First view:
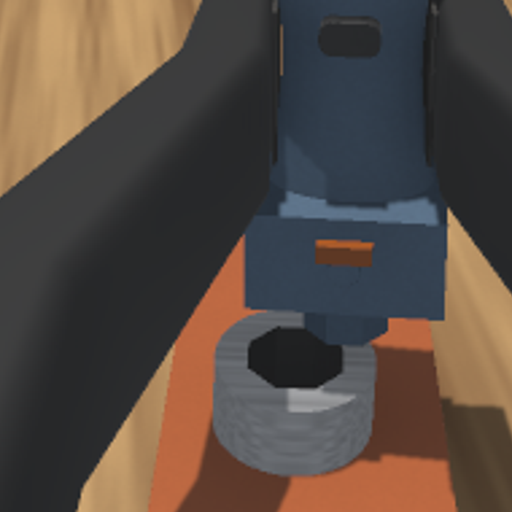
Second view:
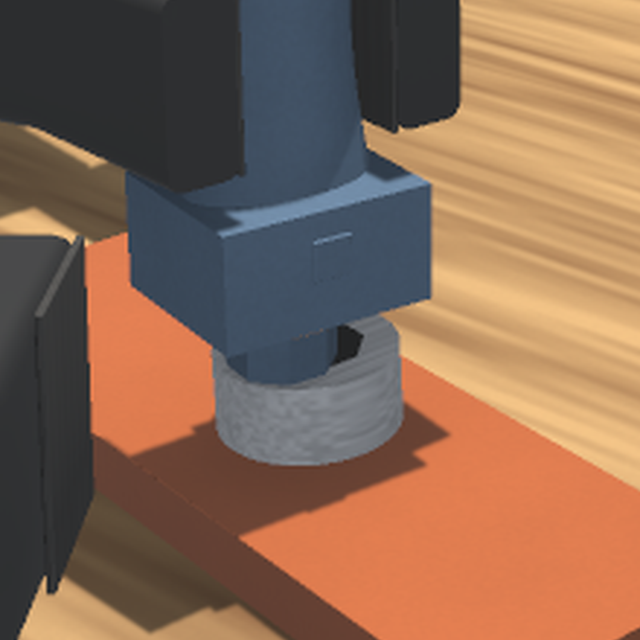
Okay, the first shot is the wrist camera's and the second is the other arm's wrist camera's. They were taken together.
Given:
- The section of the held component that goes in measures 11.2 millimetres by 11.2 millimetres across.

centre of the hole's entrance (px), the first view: (295, 356)
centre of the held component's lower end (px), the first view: (346, 320)
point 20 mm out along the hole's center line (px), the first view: (303, 219)
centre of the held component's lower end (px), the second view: (282, 361)
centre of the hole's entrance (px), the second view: (305, 344)
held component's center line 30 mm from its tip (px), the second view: (274, 101)
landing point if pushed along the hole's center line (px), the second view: (283, 379)
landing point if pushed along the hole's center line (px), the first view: (345, 334)
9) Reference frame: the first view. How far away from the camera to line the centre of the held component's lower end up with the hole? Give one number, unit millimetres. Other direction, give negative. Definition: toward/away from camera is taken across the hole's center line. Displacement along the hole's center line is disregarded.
-5.5
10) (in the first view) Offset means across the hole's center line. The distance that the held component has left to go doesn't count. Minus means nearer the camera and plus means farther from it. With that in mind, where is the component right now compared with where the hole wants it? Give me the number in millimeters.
+5.5 mm
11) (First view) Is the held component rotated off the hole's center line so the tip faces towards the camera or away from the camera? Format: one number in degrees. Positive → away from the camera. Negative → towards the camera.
0
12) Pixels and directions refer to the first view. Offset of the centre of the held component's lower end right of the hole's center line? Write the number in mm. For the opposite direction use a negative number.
6.4
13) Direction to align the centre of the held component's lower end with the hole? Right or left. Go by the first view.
left
